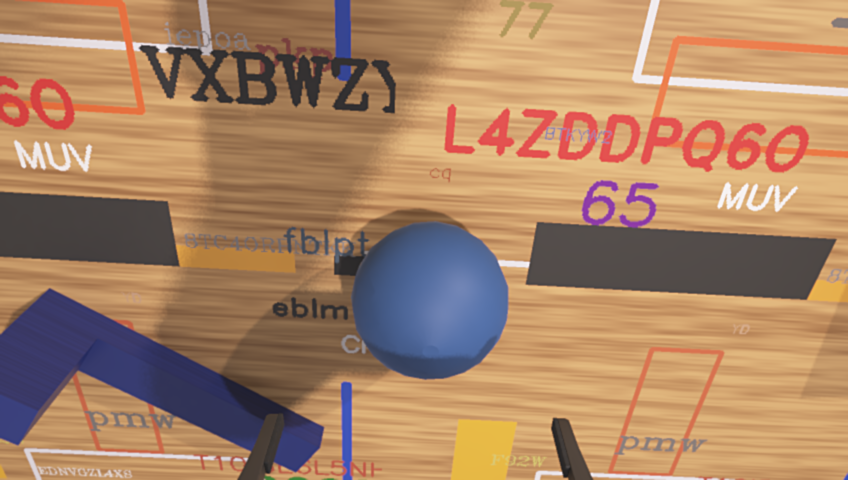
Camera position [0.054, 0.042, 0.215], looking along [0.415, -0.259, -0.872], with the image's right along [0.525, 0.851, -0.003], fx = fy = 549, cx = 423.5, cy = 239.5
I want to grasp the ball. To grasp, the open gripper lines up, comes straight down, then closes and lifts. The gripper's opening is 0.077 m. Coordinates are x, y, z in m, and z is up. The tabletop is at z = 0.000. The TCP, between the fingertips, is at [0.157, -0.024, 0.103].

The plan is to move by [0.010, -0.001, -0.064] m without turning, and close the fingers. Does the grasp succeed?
Yes

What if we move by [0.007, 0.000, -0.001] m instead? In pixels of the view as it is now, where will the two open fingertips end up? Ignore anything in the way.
[299, 431] and [561, 434]

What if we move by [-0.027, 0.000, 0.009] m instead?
[207, 379] and [512, 384]
